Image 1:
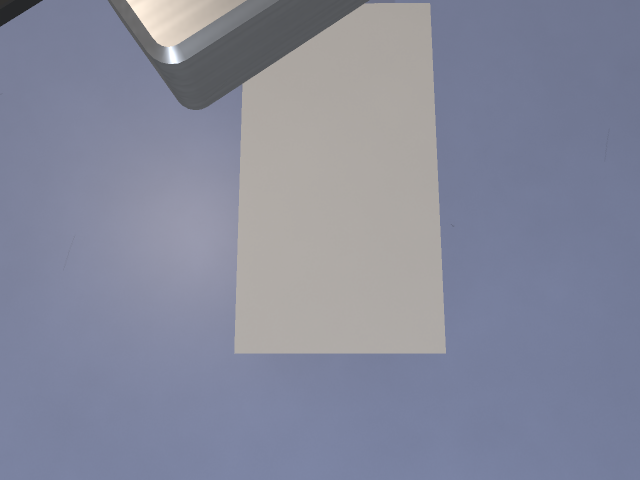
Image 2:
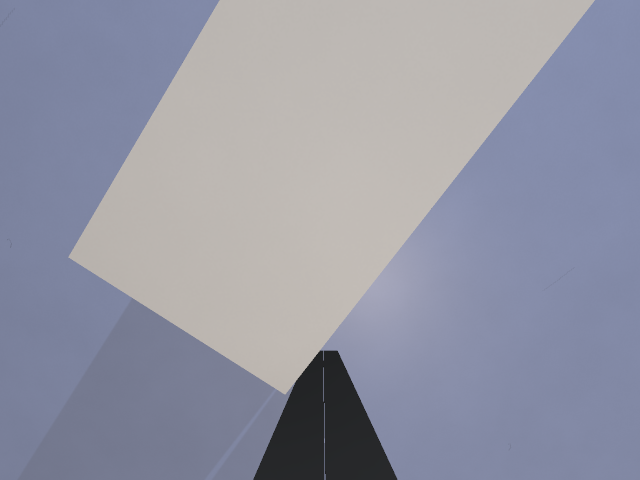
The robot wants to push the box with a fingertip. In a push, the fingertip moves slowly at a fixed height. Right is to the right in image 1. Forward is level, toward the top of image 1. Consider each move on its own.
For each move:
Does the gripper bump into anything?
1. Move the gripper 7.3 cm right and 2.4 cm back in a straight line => Yes
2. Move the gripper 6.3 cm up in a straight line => No
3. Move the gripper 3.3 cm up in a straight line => No
